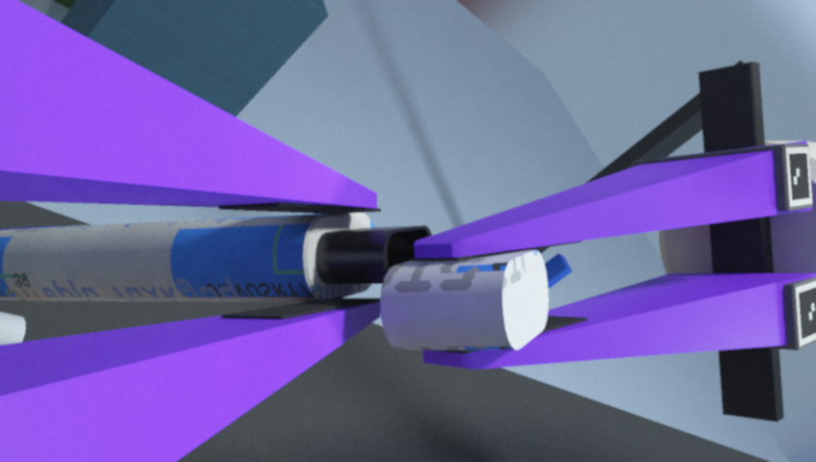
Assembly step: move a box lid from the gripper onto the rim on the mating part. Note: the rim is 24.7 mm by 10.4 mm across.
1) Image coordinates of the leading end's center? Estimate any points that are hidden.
(413, 300)
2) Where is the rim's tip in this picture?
(410, 253)
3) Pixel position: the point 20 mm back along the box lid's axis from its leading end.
(513, 297)
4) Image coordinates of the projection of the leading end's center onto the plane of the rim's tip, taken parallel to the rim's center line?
(404, 300)
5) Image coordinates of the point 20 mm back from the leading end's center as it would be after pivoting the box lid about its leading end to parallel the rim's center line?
(514, 301)
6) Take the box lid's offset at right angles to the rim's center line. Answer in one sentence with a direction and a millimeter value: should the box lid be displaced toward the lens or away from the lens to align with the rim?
It should be displaced 3.2 mm away from the lens.
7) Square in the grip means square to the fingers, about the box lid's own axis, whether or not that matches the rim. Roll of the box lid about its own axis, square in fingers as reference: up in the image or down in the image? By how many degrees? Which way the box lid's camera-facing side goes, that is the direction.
Down, 1°
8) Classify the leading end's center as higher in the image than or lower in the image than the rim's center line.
Lower
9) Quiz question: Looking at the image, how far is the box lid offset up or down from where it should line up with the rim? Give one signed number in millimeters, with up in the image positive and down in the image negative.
-9.3 mm
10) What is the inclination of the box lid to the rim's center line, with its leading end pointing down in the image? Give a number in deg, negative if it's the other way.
2
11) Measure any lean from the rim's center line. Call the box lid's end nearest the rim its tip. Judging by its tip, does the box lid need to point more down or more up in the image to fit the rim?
up
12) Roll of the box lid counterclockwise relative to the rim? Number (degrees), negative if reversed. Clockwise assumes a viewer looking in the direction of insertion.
1
